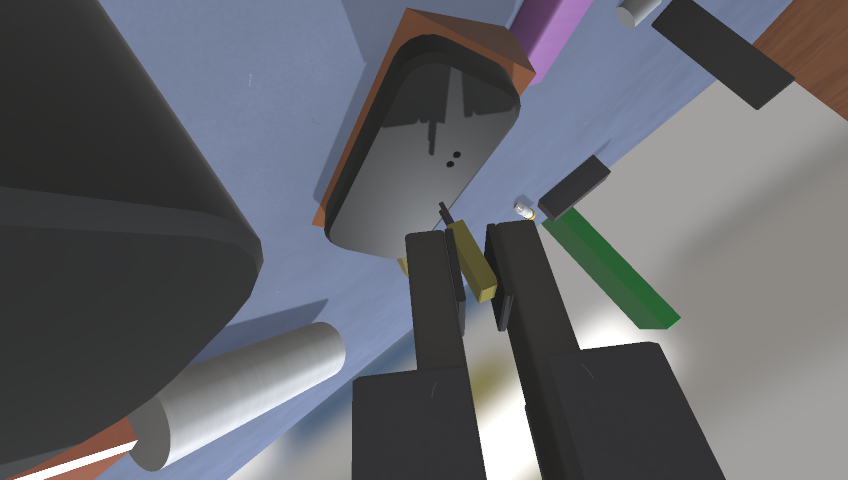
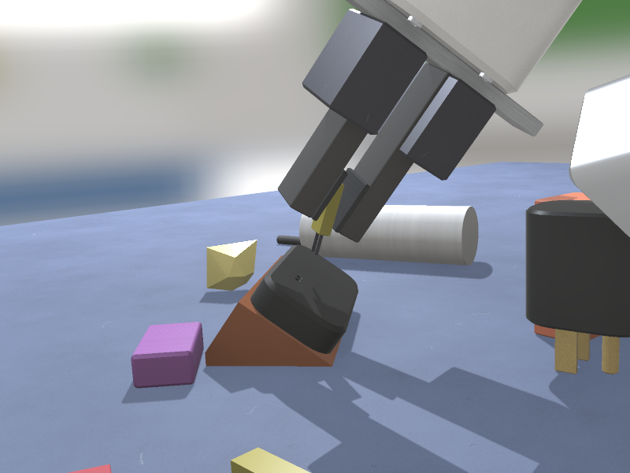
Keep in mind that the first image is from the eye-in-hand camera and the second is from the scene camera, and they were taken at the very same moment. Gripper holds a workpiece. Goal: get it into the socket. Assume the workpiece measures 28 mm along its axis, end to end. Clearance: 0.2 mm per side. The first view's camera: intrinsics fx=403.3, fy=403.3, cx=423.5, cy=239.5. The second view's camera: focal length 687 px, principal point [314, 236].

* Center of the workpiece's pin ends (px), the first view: [441, 207]
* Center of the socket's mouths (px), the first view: [453, 159]
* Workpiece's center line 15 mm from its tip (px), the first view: [465, 251]
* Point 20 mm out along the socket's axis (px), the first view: [466, 214]
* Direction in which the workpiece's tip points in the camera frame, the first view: [-0.39, -0.78, 0.49]
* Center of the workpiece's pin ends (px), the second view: [314, 252]
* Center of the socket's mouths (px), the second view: [298, 278]
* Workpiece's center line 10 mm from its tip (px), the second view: [321, 227]
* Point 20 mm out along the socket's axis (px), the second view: [329, 232]
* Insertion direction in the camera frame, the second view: [-0.54, 0.81, 0.22]
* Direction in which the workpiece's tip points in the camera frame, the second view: [-0.26, 0.94, 0.23]
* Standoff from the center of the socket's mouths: 8.5 mm
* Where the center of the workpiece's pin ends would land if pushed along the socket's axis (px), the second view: [301, 271]
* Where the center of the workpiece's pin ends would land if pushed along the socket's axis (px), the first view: [436, 185]
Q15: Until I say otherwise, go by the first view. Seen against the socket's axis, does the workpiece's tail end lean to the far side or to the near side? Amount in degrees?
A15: 10° to the far side
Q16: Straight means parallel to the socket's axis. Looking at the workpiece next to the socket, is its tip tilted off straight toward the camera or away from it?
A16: Its tip is tilted off toward the camera.
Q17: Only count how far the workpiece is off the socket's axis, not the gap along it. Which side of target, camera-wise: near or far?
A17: Far.
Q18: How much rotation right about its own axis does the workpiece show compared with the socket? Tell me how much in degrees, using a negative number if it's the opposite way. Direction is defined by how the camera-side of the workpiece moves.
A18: -31
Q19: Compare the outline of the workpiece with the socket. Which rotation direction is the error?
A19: Counterclockwise
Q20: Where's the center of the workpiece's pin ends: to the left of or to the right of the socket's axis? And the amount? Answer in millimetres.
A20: 5.9 mm left
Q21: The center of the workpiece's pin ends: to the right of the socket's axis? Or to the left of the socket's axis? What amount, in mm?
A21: 5.9 mm left
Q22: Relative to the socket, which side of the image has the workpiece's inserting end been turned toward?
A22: Left
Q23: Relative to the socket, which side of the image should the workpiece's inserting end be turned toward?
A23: Right
